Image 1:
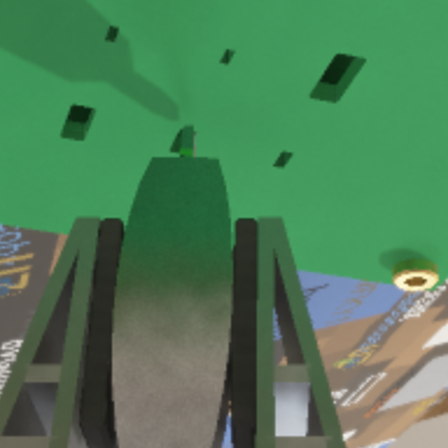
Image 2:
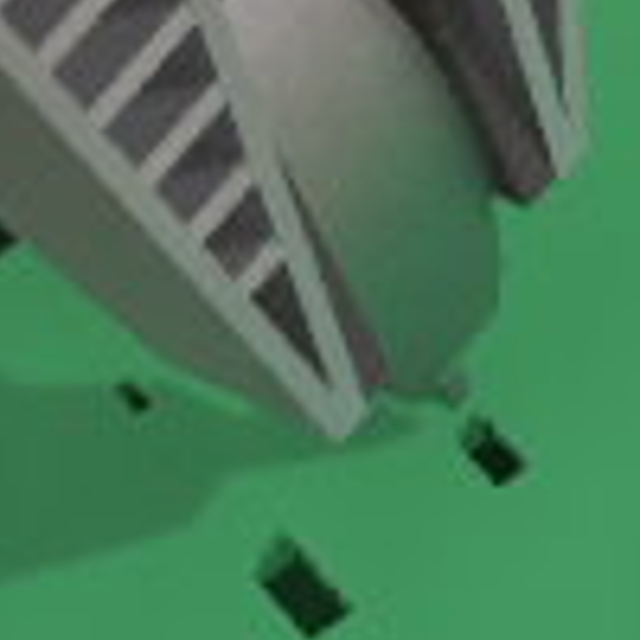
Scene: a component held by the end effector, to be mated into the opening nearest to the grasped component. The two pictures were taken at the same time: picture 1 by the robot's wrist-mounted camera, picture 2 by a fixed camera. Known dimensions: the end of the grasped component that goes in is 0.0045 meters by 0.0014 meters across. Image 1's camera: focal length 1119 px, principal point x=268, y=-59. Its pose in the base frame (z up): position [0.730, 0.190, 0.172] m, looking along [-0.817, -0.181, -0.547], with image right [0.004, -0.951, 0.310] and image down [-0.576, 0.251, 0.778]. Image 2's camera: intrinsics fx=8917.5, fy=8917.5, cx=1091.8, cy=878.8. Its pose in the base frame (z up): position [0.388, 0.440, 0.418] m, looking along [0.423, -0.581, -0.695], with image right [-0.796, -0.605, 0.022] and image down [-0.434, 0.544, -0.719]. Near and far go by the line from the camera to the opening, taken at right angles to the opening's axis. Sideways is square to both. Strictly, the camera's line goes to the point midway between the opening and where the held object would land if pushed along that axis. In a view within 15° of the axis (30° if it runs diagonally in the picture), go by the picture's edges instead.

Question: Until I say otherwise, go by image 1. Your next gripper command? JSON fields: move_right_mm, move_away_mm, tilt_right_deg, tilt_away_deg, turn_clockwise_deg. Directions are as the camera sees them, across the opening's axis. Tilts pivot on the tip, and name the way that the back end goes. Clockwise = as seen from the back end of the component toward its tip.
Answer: {"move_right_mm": -0.7, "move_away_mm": 3.8, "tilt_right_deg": 0, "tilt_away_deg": 0, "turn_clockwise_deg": 19}

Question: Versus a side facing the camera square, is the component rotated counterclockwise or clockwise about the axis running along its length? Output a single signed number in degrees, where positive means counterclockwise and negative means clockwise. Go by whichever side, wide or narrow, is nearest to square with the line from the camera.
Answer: 5.0

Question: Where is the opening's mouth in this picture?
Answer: x=182, y=141

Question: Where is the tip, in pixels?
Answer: x=189, y=133

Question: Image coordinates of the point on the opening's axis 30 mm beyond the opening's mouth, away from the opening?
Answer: x=165, y=416

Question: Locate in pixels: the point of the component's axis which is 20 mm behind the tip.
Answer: x=178, y=309

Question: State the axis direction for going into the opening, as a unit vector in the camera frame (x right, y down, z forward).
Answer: [0.00, -0.75, 0.66]

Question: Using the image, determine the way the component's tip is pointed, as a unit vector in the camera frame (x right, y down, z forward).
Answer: [0.01, -0.75, 0.66]

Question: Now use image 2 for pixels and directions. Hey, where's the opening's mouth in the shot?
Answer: x=488, y=448

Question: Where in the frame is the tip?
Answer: x=438, y=394

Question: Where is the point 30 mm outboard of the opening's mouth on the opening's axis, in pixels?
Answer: x=296, y=79

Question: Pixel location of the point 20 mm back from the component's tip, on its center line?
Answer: x=309, y=153

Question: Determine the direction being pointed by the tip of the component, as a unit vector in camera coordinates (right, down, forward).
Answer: [0.26, 0.55, 0.79]

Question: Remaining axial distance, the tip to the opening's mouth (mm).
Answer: 1 mm

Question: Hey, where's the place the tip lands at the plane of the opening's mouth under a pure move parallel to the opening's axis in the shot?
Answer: x=445, y=408

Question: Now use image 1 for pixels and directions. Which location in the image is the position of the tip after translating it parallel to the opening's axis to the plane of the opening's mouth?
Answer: x=190, y=123

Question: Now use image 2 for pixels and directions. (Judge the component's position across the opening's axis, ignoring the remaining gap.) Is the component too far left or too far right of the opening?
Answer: left

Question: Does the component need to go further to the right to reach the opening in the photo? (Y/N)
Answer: Y
